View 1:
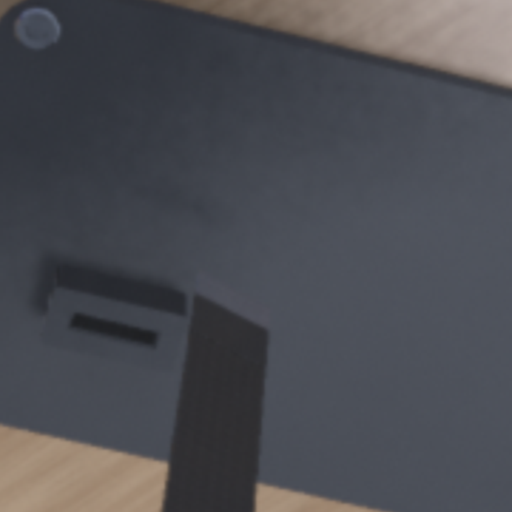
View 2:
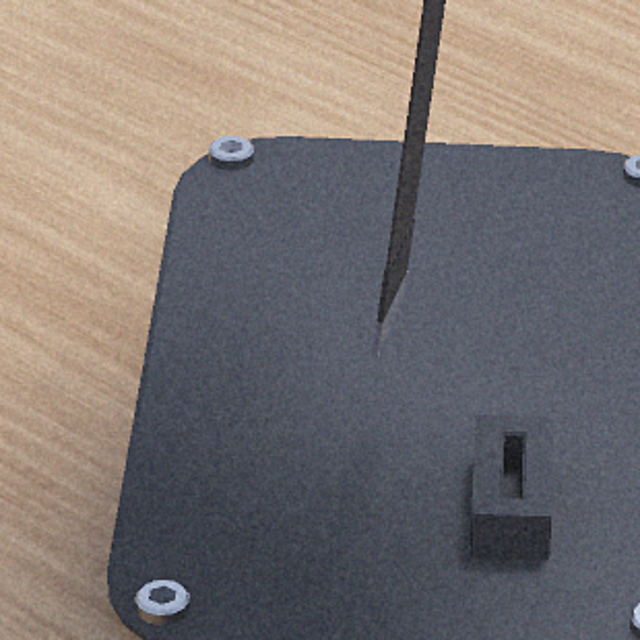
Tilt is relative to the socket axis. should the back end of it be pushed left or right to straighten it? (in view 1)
right
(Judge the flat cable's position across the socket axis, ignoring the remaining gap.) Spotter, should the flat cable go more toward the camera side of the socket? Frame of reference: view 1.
No
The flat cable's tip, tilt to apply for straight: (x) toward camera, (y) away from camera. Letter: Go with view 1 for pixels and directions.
y
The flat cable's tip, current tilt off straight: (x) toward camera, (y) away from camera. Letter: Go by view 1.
x
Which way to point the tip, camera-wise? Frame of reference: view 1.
Away from the camera.
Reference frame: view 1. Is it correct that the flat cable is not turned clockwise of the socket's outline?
No
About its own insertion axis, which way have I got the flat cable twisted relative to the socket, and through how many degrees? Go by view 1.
Clockwise, through 13 degrees.
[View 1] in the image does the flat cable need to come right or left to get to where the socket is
left
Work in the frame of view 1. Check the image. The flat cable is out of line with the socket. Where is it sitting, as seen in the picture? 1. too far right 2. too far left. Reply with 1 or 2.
1
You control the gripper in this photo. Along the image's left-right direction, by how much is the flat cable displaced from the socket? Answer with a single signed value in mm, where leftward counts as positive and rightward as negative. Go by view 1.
-13 mm
